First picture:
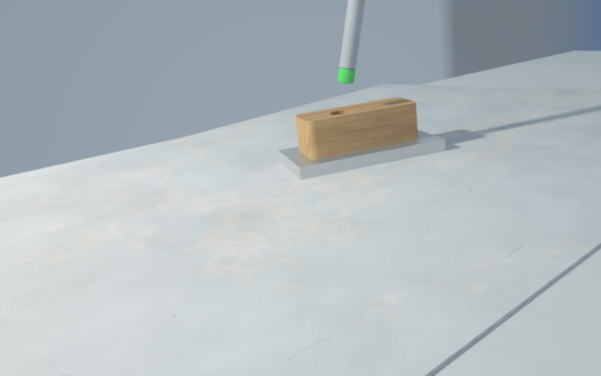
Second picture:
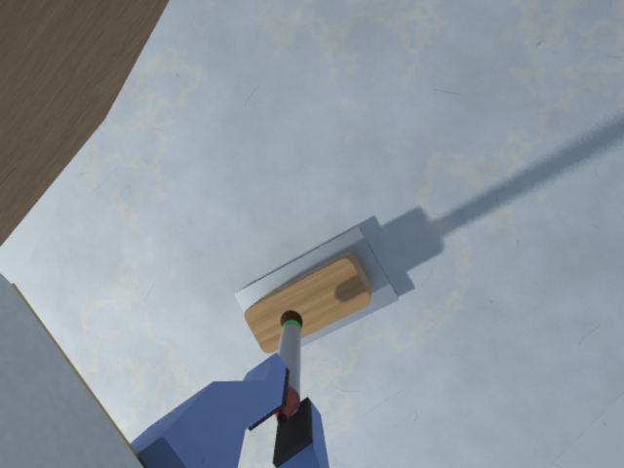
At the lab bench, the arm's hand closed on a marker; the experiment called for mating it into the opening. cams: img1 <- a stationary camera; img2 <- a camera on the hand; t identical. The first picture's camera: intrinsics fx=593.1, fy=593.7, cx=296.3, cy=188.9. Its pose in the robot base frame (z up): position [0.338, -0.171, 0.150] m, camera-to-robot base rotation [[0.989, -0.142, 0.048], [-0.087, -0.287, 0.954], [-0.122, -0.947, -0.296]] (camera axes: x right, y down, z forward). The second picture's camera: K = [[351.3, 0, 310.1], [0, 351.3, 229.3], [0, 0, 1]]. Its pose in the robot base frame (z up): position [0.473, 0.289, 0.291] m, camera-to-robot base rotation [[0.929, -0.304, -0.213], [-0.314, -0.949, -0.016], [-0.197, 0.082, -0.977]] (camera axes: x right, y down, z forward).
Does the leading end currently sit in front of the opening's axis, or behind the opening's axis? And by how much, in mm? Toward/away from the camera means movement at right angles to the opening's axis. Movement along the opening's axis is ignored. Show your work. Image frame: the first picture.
The first picture: leading end at (345, 82), opening at (340, 112)
The second picture: leading end at (291, 328), opening at (291, 321)
Let g be the gap along the axis, d the offset away from the first picture's camera, and s the offset to the right in the first picture
s ≈ 5.5 mm
In the first picture it looks 19.5 mm out along the axis: 0.98 g + 0.18 d = 19.5
In the second picture it looks 2.7 mm across the axis (right is positive): -0.72 d + 0.7 s = 2.7
Solving: g = 19.6 mm, d = 1.6 mm
=> behind, 1.6 mm
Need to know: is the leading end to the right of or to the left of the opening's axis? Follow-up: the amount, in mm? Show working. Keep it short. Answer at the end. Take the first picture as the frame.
Leading end at (345, 82), opening at (340, 112)
Gap along the axis ≈ 19.5 mm
Pushed straight in, it lands at (348, 111)
Its miss has a component of 8.0 px to the right
Scale that way ≈ 1.45 px/mm
Offset = 8.0 / 1.45 = 5.5 mm
=> right, 5.5 mm
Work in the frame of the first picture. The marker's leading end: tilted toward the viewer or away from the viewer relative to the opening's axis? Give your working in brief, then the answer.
If it were straight, the marker would be seen about 82° from end-on
It's seen about 85° from end-on
Its back end leans 85 - 82 = 3° away from the viewer, so its leading end points toward the viewer
=> toward
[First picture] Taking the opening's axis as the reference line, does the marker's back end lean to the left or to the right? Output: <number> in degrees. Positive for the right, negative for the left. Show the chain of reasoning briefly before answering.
Leading end at (345, 82)
50 mm back along its center line: (355, 6)
If it were straight, that would be at (338, 6)
The difference has a component of 17.6 px to the right
At about 1.53 px/mm, that's 17.6 / 1.53 = 11.5 mm
Its back end leans asin(11.5 / 50) = 13° that way, so its leading end points to the left
=> 13
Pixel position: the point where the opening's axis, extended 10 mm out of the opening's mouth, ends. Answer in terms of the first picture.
(339, 98)
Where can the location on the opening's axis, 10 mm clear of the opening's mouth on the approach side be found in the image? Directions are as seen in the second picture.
(287, 326)
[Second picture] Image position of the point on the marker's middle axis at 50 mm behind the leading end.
(288, 360)
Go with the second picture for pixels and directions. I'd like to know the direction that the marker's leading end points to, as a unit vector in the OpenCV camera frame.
[-0.02, 0.00, 1.00]
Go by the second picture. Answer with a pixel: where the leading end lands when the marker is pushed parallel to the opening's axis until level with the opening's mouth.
(299, 318)
